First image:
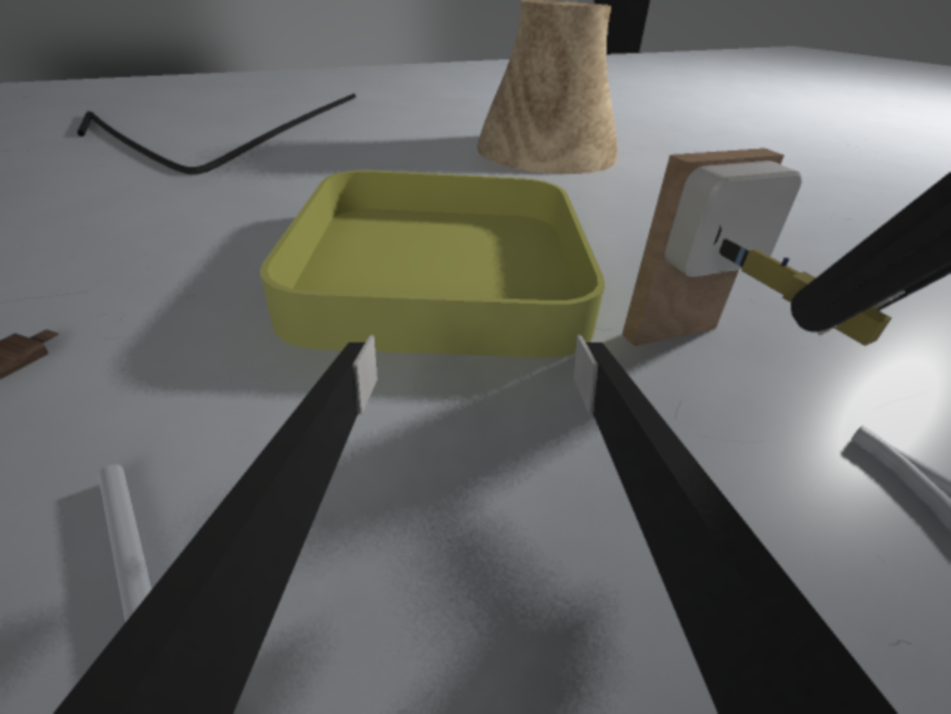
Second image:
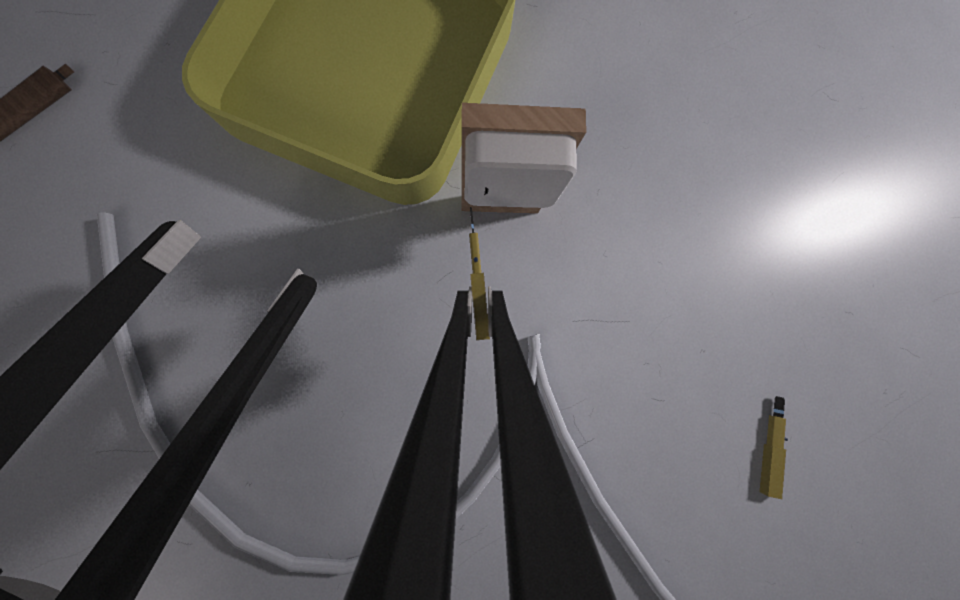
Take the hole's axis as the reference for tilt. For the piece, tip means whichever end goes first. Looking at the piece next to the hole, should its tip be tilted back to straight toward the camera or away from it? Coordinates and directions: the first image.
Its tip should be tilted back away from the camera.
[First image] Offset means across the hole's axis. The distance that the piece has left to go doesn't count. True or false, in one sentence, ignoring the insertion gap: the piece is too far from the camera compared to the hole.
False, it is not too far from the camera.
